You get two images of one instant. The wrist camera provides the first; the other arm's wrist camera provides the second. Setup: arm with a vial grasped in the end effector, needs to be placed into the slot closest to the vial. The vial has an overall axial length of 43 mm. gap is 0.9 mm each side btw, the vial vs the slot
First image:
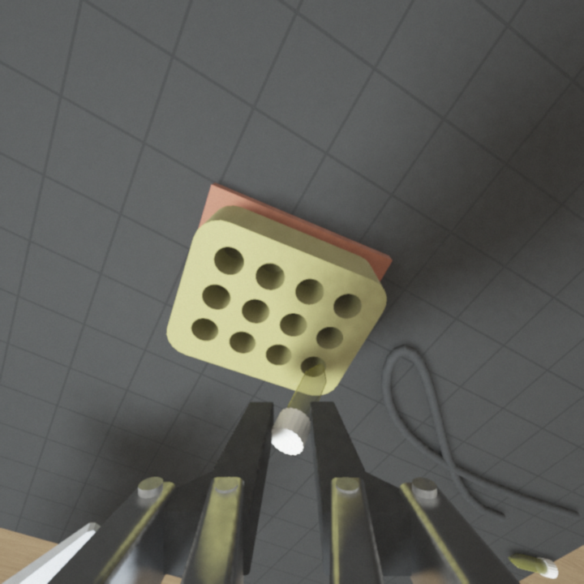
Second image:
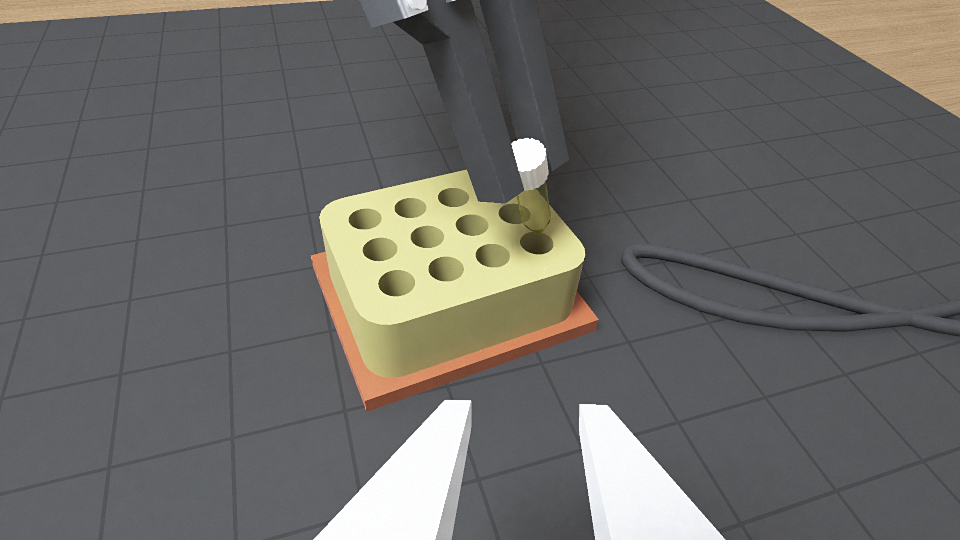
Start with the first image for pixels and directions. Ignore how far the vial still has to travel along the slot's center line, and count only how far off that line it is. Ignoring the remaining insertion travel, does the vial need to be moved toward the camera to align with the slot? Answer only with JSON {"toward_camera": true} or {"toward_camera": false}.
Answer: {"toward_camera": false}
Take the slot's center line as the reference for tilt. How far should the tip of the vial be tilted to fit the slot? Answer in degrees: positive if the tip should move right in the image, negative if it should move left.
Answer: -21°
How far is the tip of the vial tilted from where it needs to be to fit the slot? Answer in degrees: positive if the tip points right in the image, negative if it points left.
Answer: +21°
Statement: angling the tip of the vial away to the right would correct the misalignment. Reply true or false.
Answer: false
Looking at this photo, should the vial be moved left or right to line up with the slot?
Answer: It should be moved left.
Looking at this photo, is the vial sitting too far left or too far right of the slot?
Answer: It's sitting too far right.
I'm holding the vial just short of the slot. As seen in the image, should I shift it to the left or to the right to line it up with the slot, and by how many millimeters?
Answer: To the left, 3.7 mm
